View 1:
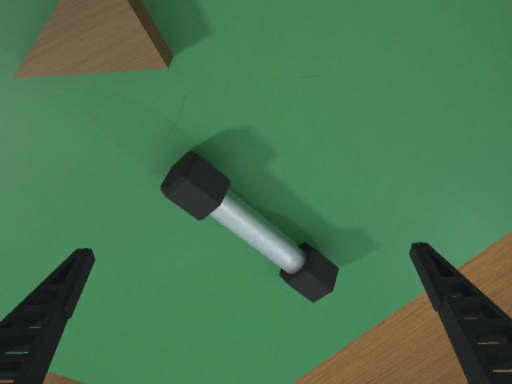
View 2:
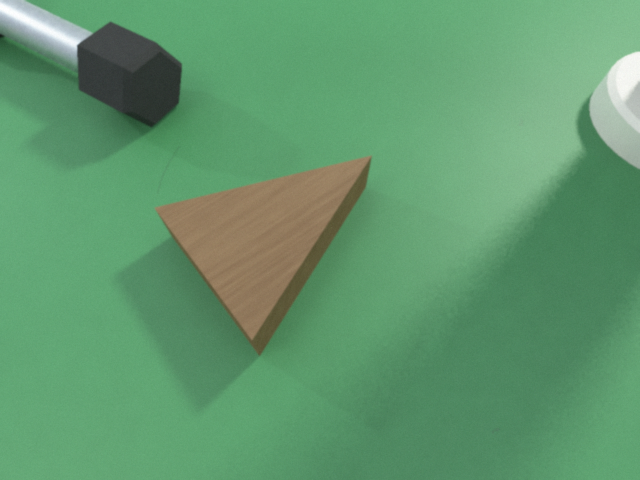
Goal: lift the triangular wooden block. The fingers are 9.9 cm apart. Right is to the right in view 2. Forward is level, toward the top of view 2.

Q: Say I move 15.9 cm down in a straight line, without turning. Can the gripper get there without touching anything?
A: Yes
